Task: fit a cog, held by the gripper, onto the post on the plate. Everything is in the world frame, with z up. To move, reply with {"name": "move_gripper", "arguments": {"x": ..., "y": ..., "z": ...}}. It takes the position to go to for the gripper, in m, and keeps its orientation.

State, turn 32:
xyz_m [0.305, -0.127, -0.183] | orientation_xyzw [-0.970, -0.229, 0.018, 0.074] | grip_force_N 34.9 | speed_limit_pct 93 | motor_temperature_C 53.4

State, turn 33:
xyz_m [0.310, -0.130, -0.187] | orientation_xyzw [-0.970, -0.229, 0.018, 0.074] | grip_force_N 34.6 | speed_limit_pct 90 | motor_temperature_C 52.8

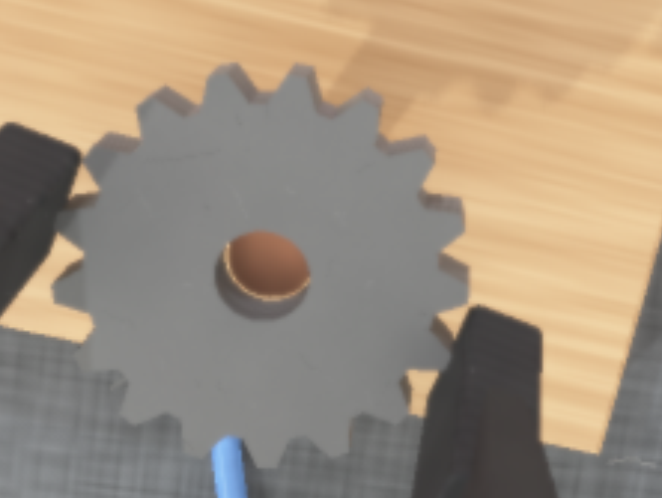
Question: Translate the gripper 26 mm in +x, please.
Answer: {"name": "move_gripper", "arguments": {"x": 0.336, "y": -0.130, "z": -0.187}}

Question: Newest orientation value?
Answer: [-0.970, -0.229, 0.018, 0.074]
